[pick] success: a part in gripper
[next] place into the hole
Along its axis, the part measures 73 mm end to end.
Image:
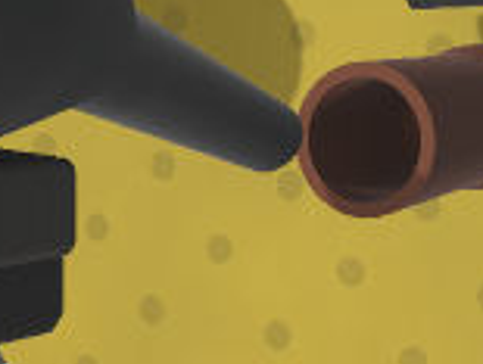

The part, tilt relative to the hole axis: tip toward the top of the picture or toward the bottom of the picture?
Down
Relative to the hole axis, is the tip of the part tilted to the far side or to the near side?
Far side
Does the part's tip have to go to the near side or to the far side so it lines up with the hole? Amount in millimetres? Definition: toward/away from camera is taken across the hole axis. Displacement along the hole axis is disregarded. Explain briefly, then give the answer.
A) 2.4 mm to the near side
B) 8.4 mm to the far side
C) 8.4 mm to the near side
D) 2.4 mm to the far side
Tip at (269, 137), hole at (363, 139)
Gap along the axis ≈ 9.8 mm
Pushed straight in, it lands at (310, 130)
Its miss has a component of 50.1 px to the far side
Scale that way ≈ 5.98 px/mm
Offset = 50.1 / 5.98 = 8.4 mm
Answer: C
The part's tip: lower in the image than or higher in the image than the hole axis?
Higher
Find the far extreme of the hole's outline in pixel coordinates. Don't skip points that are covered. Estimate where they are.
(308, 150)
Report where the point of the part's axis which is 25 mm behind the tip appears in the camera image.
(166, 87)
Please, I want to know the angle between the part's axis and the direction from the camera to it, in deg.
31
